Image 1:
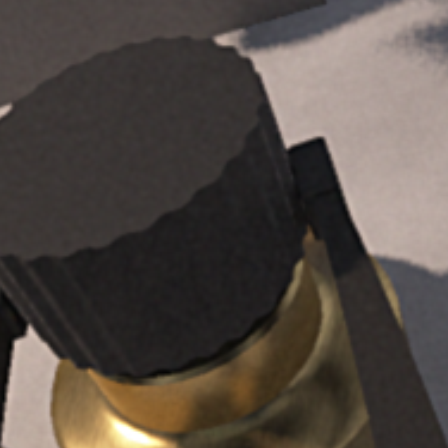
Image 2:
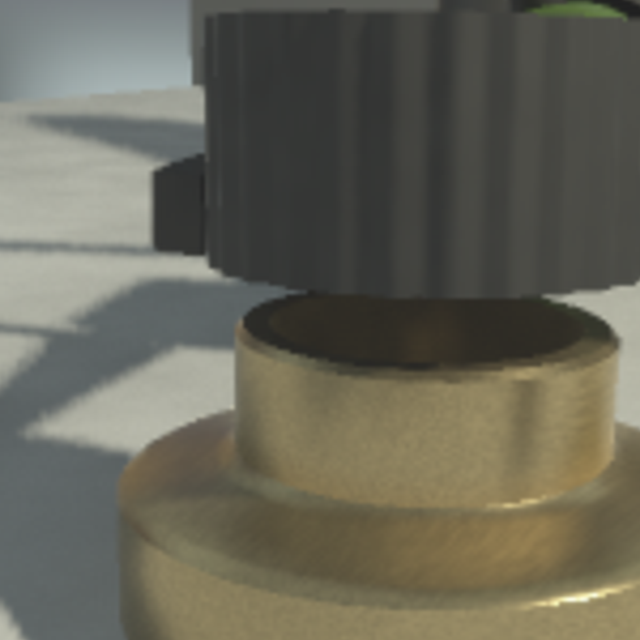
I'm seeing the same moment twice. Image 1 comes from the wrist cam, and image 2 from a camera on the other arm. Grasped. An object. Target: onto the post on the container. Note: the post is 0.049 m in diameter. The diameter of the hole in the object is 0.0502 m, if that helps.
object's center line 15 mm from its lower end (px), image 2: x=434, y=142
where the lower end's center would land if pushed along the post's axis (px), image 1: x=178, y=280
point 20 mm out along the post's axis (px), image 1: x=138, y=204

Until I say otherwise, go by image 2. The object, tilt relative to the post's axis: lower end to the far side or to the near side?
near side

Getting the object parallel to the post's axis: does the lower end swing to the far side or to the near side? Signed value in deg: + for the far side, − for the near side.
3
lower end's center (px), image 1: x=163, y=252
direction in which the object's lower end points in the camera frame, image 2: [-0.02, 0.98, 0.21]
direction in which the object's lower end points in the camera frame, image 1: [0.34, 0.66, 0.67]
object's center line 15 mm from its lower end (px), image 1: x=133, y=195
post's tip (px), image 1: x=179, y=280
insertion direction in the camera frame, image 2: [-0.03, 0.96, 0.26]
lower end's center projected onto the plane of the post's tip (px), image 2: x=430, y=322
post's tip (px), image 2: x=428, y=322
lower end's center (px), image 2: x=432, y=262

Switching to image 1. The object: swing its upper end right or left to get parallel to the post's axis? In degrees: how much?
1° left
